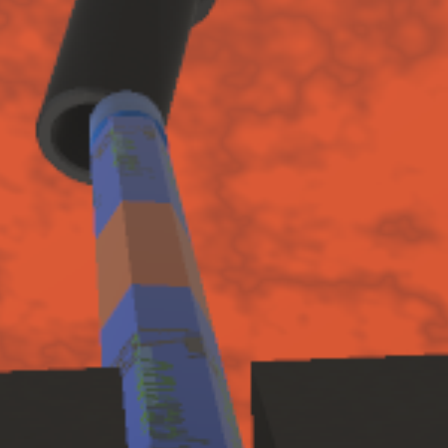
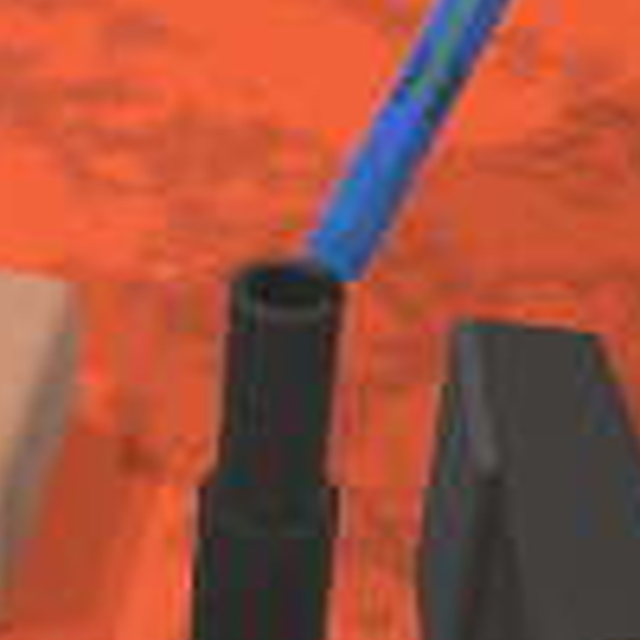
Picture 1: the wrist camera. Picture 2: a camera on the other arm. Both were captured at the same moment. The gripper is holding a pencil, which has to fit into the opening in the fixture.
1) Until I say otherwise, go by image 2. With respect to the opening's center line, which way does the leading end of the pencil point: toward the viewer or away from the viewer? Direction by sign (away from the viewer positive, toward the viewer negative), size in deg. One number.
-23
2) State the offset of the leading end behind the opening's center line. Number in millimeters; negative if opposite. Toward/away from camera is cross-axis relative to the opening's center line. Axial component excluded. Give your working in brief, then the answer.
Image 2: leading end at (329, 271), opening at (287, 287)
Image 1: leading end at (125, 126), opening at (97, 140)
Let g be the gap along the axis, d the offset away from image 2's camera, and s the offset to the right in image 2
s ≈ 4.5 mm
In image 2 it looks 2.1 mm out along the axis: 0.84 g + 0.54 d - 0.01 s = 2.1
In image 1 it looks -2.1 mm out along the axis: 0.64 g - 0.58 d - 0.5 s = -2.1
Solving: g = 1.6 mm, d = 1.5 mm
Answer: 1.5
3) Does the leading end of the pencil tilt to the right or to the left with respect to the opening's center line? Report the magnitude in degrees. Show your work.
Leading end at (329, 271)
30 mm back along its center line: (457, 29)
If it were straight, that would be at (353, 28)
The difference has a component of 107.7 px to the right
At about 9.4 px/mm, that's 107.7 / 9.4 = 11.5 mm
Its tail end leans asin(11.5 / 30) = 23° that way, so its leading end points to the left
Answer: left, 23°
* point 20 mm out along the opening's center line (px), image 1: (60, 270)
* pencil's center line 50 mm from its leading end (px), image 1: (140, 222)
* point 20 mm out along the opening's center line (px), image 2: (300, 129)
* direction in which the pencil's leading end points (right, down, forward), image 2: [-0.46, 0.87, 0.20]
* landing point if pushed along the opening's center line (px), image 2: (328, 283)
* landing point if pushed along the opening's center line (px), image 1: (128, 117)
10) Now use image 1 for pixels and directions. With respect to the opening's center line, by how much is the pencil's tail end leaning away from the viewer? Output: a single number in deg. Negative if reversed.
-32
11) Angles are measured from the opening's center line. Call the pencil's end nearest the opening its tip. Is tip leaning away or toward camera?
away
